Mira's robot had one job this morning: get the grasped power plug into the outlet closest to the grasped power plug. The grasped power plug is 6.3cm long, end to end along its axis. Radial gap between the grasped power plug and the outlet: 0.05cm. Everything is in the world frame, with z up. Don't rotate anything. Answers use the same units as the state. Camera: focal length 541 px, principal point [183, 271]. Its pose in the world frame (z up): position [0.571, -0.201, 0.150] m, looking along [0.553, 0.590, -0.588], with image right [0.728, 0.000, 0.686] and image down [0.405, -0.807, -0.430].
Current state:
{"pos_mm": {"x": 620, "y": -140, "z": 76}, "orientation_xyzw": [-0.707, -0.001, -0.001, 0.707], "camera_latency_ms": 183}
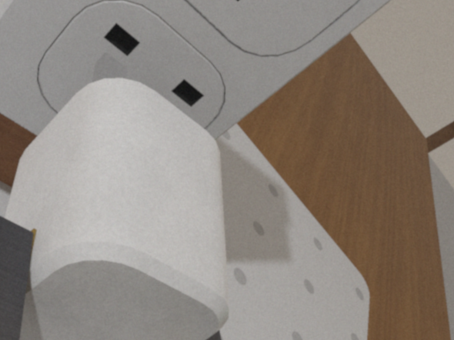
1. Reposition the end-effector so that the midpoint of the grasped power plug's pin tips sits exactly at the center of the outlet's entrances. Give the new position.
{"x": 621, "y": -130, "z": 77}
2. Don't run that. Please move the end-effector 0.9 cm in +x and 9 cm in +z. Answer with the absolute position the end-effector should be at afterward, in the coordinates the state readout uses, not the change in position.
{"x": 629, "y": -140, "z": 166}
